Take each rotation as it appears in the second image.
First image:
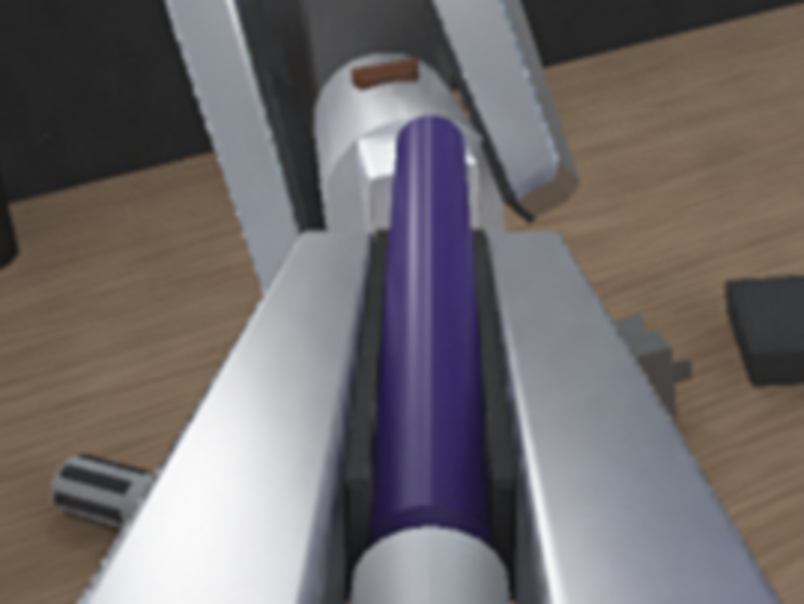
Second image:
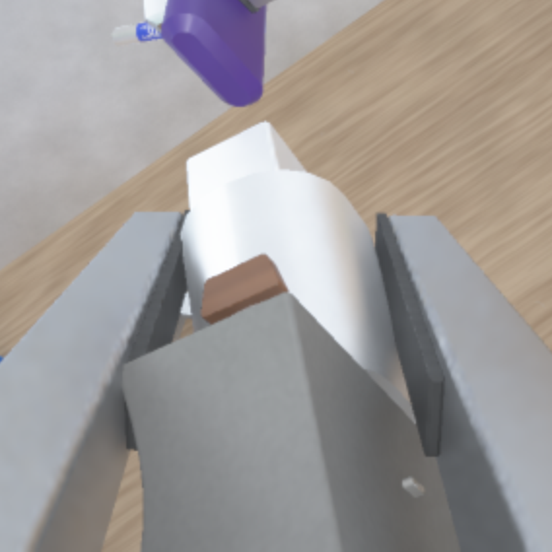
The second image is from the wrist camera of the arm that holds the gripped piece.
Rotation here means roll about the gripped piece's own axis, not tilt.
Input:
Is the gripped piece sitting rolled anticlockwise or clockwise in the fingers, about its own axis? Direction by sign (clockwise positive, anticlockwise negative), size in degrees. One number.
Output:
-28
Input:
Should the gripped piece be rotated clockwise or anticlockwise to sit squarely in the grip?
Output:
clockwise
